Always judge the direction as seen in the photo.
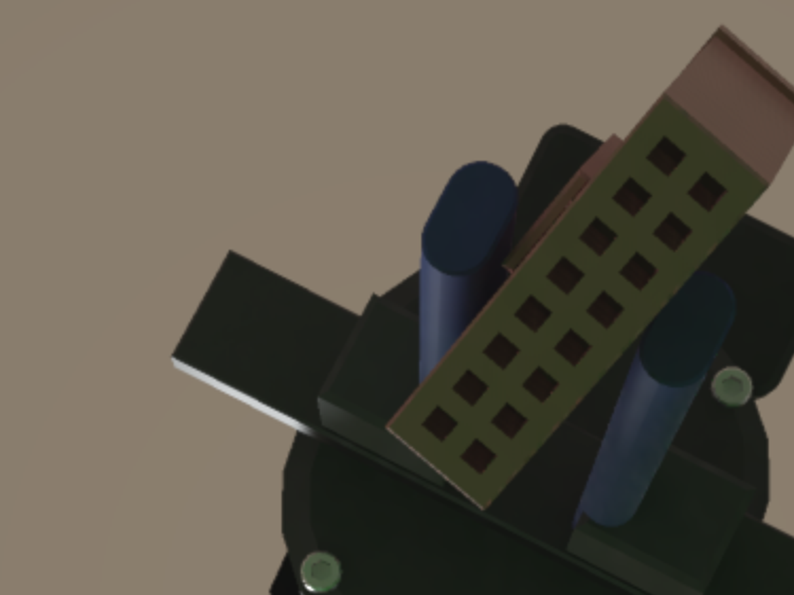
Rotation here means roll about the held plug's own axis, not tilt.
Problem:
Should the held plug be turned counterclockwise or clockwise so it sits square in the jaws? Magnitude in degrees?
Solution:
14 deg counterclockwise
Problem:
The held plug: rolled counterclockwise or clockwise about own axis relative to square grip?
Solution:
clockwise
